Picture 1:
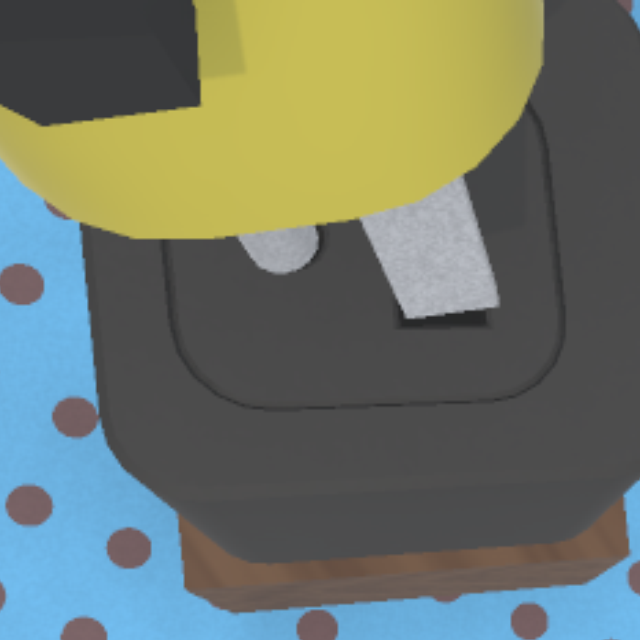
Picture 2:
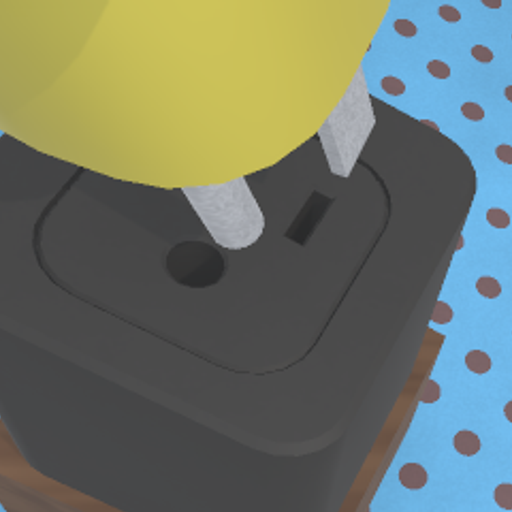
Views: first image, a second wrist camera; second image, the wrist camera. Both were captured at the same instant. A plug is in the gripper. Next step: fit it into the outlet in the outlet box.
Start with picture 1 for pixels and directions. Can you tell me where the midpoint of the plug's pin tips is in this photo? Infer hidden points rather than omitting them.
[370, 235]
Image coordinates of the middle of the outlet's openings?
[367, 231]
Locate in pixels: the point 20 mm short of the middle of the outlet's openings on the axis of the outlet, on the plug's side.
[355, 95]
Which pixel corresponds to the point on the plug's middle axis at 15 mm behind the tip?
[295, 73]
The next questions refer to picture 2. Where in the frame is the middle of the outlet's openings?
[225, 219]
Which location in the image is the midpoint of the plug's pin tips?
[267, 173]
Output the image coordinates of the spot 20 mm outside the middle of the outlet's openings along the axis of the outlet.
[220, 53]
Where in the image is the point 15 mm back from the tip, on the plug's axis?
[206, 45]
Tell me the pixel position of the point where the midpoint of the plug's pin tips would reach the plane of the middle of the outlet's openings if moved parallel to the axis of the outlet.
[264, 237]
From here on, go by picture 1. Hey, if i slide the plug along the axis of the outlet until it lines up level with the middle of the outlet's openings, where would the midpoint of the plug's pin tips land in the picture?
[374, 283]
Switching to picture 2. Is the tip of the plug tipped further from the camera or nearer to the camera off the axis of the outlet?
further
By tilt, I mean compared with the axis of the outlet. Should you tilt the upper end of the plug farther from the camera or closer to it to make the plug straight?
farther
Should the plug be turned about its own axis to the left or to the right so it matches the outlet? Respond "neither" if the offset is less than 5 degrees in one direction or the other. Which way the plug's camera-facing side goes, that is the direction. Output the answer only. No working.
neither
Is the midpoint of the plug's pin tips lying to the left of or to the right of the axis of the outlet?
right
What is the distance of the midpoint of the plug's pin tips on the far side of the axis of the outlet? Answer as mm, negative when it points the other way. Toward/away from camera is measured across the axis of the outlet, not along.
-2
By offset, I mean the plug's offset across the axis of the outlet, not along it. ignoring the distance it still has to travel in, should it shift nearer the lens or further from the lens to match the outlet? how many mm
further from the lens, 2 mm
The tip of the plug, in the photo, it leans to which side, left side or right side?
right
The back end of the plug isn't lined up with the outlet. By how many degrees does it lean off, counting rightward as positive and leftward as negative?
-18°
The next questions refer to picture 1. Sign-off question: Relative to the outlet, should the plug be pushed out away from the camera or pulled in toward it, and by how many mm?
Out away from the camera, 4 mm
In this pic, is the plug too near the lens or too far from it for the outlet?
Too near
